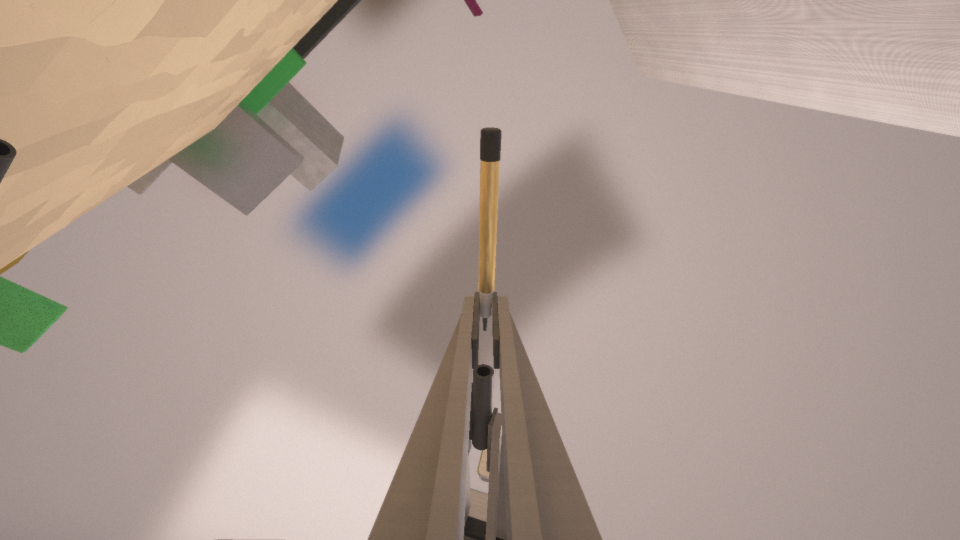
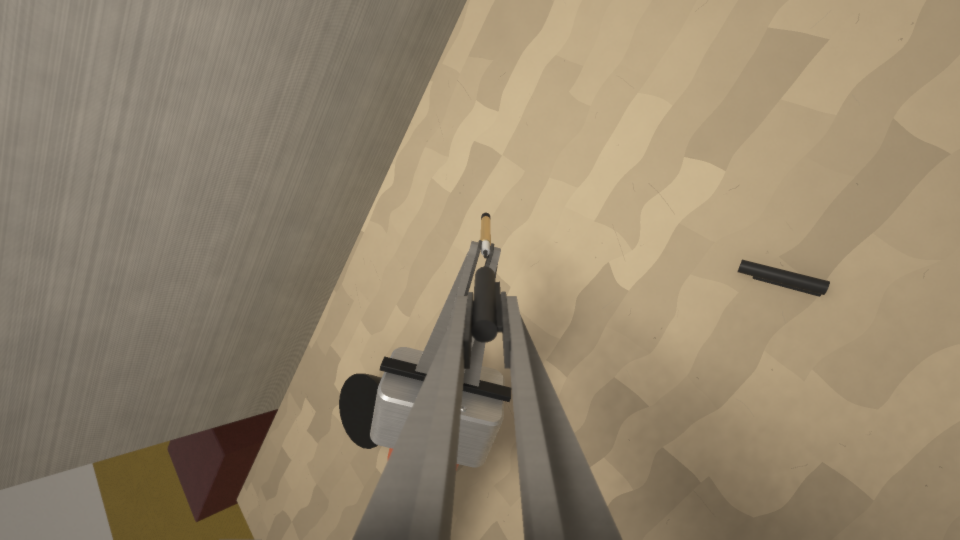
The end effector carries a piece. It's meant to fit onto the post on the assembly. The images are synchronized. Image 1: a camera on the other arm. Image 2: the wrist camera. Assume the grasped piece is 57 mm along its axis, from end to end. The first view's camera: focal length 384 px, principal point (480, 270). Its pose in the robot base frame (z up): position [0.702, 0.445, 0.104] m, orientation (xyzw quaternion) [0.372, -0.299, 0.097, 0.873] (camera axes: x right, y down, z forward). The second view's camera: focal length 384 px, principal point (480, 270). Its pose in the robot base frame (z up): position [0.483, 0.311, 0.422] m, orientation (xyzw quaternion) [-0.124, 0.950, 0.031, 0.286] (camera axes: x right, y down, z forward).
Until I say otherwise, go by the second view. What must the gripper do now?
It's lined up and straight, so push it straight on.
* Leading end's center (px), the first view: (483, 371)
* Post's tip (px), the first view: (485, 329)
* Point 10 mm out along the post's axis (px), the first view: (484, 345)
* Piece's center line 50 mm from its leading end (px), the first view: (481, 434)
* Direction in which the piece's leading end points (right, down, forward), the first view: [0.02, -0.87, -0.49]
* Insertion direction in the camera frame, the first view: [0.02, -0.87, -0.49]
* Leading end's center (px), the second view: (485, 275)
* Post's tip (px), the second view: (485, 257)
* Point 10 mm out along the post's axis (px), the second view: (485, 263)
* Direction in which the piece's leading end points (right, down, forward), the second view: [0.02, -0.39, 0.92]
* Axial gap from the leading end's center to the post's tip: 26.8 mm
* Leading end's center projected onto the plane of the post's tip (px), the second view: (485, 257)
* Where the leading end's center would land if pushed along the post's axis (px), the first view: (484, 330)
